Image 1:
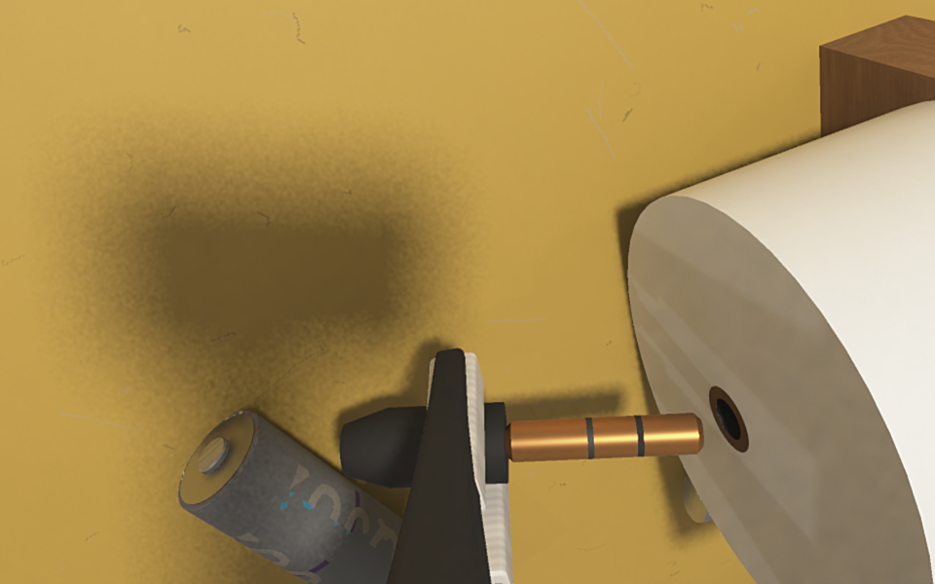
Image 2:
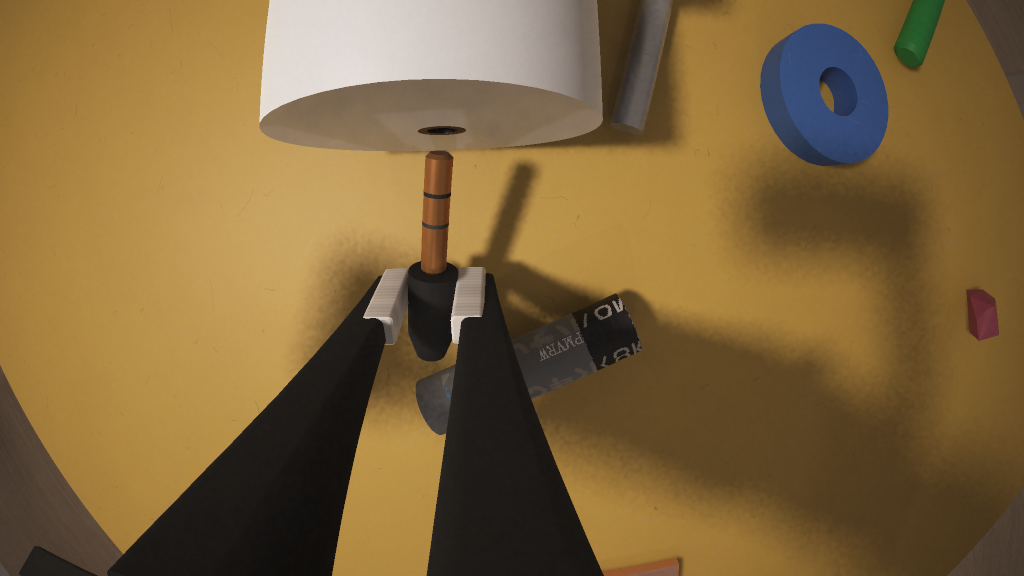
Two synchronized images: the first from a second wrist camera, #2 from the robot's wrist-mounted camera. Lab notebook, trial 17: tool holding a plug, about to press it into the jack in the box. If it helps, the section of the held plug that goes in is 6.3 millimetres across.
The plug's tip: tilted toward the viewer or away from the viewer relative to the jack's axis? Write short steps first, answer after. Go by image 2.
If it were straight, the plug would be seen about 82° from end-on
It's seen about 103° from end-on
Its back end leans 103 - 82 = 21° away from the viewer, so its tip points toward the viewer
Answer: toward
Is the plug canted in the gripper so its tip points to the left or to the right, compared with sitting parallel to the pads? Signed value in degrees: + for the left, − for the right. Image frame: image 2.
-7
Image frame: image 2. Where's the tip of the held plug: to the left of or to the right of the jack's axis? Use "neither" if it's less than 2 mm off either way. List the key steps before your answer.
Tip at [439, 152], jack at [441, 130]
Gap along the axis ≈ 5.2 mm
Pushed straight in, it lands at [439, 130]
Its miss has a component of 2.3 px to the left
Scale that way ≈ 4.42 px/mm
Offset = 2.3 / 4.42 = 0.5 mm
Answer: neither
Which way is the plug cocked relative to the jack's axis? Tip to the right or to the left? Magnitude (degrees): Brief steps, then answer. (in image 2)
Tip at [439, 152]
50 mm back along its center line: [431, 336]
If it were straight, that would be at [446, 368]
The difference has a component of 14.5 px to the left
At about 3.91 px/mm, that's 14.5 / 3.91 = 3.7 mm
Its back end leans asin(3.7 / 50) = 4° that way, so its tip points to the right
Answer: right, 4°
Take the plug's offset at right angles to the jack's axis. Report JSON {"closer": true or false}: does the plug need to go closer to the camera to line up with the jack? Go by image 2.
{"closer": false}
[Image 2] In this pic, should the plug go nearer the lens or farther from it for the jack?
Farther
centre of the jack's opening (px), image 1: [728, 419]
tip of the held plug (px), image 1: [701, 433]
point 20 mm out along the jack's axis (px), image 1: [612, 467]
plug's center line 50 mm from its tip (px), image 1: [380, 448]
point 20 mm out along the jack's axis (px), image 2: [442, 217]
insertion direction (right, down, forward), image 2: [-0.01, -0.99, -0.16]
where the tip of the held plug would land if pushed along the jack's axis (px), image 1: [731, 420]
